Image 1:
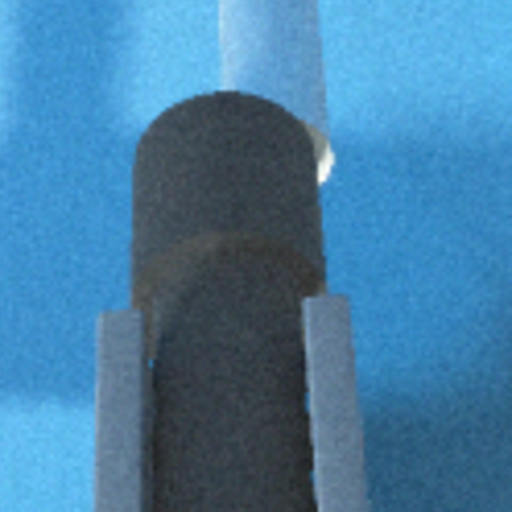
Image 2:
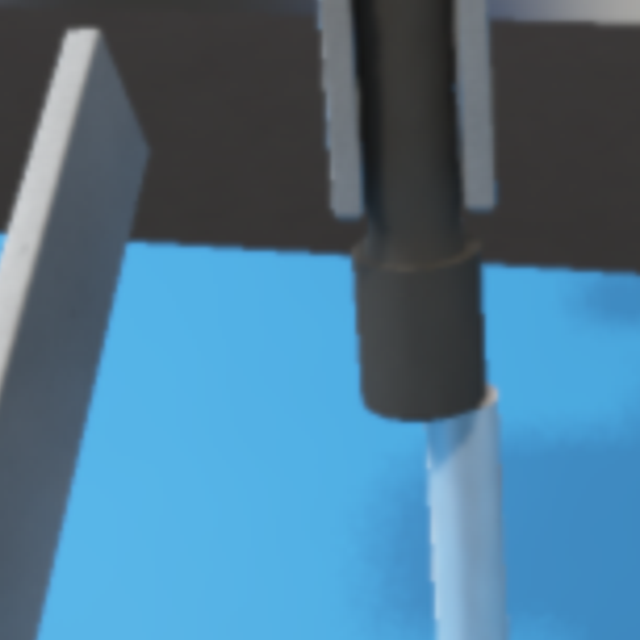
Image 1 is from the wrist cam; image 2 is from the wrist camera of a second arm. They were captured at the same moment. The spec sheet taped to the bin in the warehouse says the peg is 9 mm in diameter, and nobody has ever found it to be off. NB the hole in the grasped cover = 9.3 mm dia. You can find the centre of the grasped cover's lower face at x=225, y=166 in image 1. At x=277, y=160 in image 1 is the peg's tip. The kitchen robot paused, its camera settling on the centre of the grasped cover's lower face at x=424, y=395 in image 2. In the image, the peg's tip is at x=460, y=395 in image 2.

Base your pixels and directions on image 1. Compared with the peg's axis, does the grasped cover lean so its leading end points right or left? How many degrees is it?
0°
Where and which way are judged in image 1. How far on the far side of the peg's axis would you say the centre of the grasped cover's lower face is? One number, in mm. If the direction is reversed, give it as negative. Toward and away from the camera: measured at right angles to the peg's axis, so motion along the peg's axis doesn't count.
0.1
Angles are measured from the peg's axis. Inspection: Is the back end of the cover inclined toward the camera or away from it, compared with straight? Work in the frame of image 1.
The back end is inclined 2° toward the camera.
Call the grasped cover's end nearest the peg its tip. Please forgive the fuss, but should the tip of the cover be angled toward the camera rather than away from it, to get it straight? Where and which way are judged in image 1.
Yes
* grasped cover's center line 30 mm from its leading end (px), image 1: x=231, y=408
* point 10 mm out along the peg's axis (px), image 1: x=282, y=236
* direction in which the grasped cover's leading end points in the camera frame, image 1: [0.01, -0.68, 0.73]
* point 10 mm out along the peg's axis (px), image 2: x=457, y=319
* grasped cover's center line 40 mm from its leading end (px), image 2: x=406, y=73
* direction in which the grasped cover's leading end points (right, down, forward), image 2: [0.04, 0.97, 0.25]
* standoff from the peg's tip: 0.4 mm
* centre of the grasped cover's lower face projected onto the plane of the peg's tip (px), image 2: x=424, y=398
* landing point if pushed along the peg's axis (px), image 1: x=224, y=164
